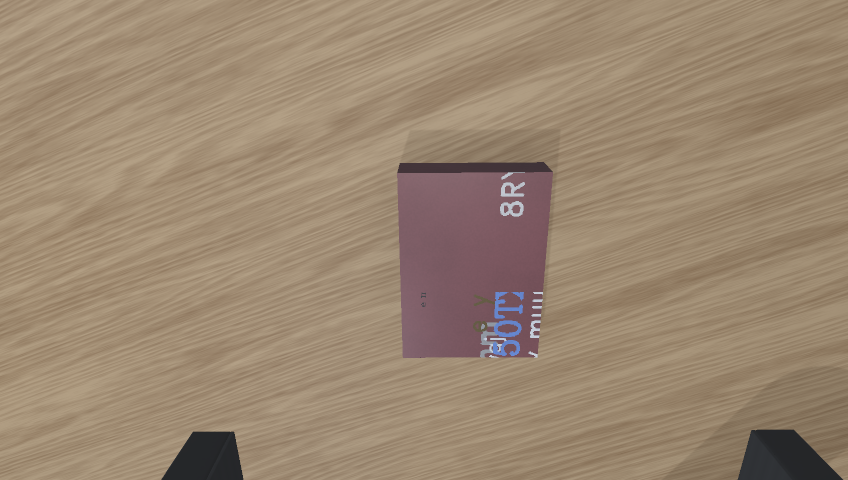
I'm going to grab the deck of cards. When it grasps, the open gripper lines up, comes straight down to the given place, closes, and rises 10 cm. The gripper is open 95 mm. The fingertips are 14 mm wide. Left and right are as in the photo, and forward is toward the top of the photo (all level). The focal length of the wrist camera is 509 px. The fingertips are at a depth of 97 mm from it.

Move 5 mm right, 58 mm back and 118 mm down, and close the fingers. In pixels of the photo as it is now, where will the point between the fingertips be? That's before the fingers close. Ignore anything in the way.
[466, 356]

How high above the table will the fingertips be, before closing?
9 mm

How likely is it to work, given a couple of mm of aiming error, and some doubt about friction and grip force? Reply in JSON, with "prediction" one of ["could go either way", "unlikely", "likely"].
{"prediction": "could go either way"}
